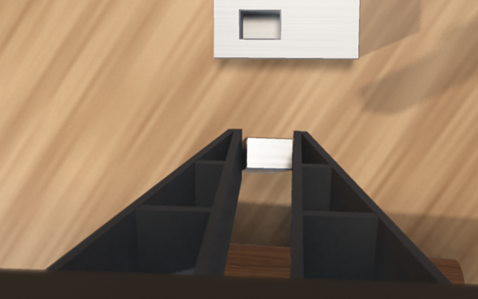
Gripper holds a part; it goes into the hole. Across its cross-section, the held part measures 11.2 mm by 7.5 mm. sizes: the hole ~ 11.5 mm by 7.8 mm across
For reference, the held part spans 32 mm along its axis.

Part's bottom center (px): (257, 159)
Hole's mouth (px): (260, 24)
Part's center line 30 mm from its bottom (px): (269, 153)
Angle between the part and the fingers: 26 degrees
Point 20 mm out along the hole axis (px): (256, 20)
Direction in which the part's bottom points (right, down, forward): [-0.13, 0.05, 0.99]
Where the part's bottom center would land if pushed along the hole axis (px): (259, 154)
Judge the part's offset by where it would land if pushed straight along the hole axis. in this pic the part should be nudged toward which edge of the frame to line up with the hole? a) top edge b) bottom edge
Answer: a
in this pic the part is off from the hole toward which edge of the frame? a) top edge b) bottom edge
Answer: b
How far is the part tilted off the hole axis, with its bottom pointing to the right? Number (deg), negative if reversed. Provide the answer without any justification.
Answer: -8
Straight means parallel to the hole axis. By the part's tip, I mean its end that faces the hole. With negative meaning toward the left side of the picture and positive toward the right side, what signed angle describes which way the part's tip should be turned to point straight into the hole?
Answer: +8°
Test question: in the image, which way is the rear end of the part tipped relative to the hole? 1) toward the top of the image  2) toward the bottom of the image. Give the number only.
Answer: 1
